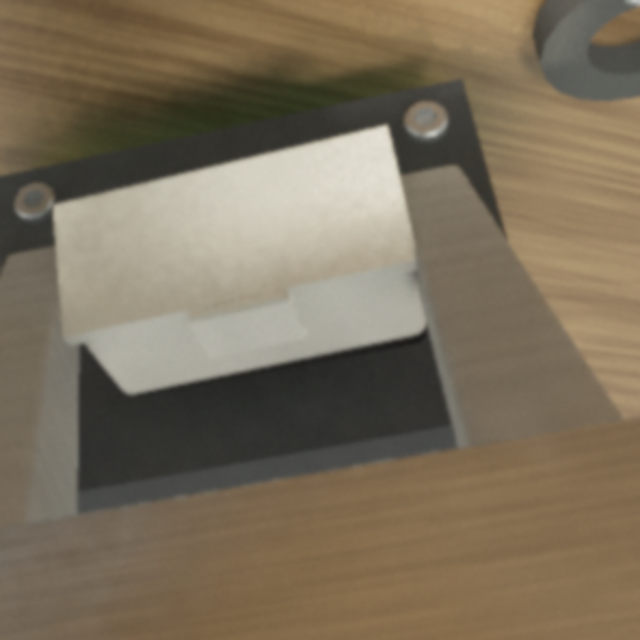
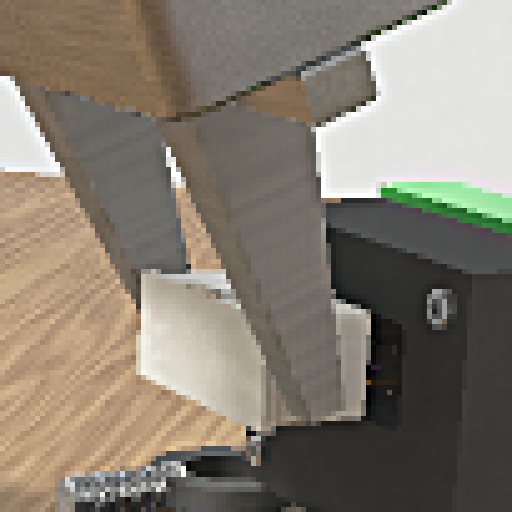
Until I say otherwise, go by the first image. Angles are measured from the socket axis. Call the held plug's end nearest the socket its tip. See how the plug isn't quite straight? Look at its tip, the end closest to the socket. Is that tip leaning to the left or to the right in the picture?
Right
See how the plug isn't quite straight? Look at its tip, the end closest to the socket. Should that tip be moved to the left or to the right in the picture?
Left
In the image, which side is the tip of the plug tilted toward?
Right
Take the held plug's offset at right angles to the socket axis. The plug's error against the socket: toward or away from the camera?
Toward
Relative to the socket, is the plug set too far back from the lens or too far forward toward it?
Too far forward toward the lens, 2.2 mm.
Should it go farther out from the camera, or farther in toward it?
Farther out from the camera, 2.2 mm.
